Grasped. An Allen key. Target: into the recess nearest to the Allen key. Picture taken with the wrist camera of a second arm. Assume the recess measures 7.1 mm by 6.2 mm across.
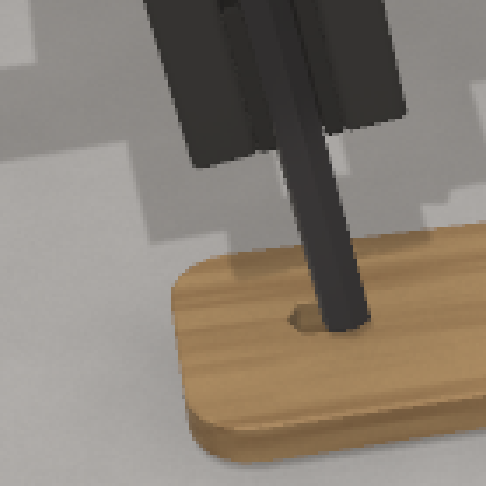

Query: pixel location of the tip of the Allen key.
(347, 323)

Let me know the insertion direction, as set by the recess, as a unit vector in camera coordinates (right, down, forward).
[-0.06, 0.76, 0.65]

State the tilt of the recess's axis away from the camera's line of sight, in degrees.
50.3 degrees

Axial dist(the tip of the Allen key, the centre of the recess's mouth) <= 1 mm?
Yes

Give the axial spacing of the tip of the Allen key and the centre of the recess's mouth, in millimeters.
1 mm

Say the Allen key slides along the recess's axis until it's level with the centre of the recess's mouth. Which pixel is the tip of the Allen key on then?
(348, 328)

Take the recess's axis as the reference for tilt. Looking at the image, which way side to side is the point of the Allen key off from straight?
Right

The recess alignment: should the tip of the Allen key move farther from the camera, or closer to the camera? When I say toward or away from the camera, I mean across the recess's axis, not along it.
Farther

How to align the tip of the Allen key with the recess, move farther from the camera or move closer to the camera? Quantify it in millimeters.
Farther, 3 mm

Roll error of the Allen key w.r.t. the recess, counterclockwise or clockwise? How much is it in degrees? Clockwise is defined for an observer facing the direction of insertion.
Clockwise, 21.0 degrees

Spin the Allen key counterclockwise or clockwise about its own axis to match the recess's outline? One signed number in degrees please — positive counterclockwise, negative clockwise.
+21.0

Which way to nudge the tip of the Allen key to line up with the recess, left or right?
Left

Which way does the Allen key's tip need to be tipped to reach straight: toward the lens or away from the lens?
Away from the lens, by 15.7°.
